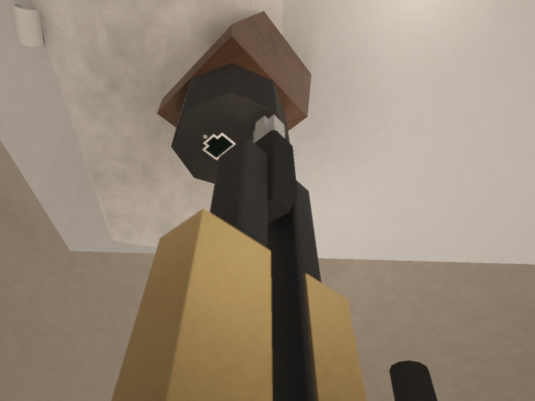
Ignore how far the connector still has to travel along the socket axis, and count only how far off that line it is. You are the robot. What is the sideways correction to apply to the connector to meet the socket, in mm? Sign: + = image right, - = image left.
-22.2 mm
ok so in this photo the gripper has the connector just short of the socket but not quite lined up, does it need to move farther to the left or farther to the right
farther to the left
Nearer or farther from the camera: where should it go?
farther
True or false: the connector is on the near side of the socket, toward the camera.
True
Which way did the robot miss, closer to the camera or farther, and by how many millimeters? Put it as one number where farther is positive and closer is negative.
-17.8 mm
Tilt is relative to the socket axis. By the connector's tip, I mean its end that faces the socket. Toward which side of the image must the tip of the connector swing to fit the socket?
Left
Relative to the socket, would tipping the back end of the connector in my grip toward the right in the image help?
Yes
